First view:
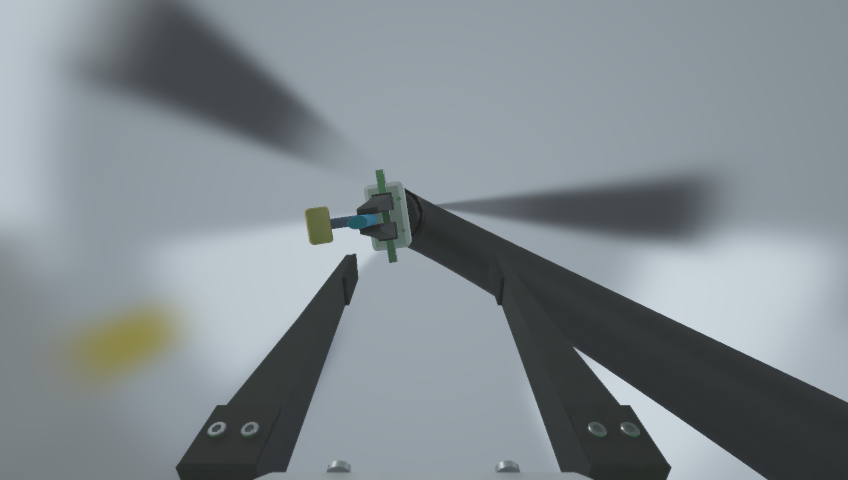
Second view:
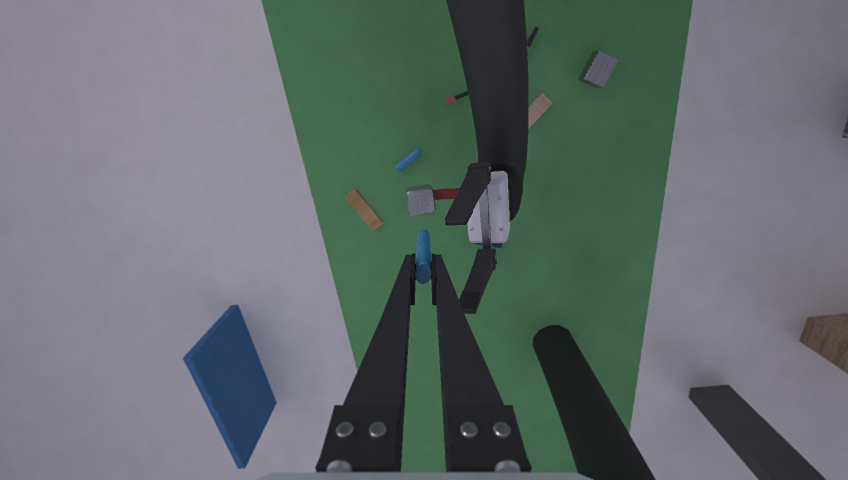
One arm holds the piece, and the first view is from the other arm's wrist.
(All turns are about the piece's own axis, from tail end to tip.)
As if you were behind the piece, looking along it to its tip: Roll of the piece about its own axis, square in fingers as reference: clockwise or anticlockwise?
Clockwise
